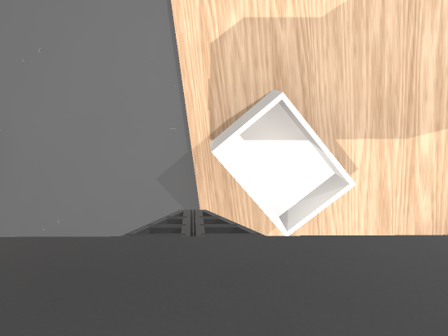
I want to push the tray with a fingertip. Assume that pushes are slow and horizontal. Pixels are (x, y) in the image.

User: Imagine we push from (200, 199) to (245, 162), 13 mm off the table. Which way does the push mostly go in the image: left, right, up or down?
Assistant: right

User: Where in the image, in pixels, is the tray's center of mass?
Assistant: (278, 161)

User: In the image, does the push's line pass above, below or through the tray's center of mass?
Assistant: Above it

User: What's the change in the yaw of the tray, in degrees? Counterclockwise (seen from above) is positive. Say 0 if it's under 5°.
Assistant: -19
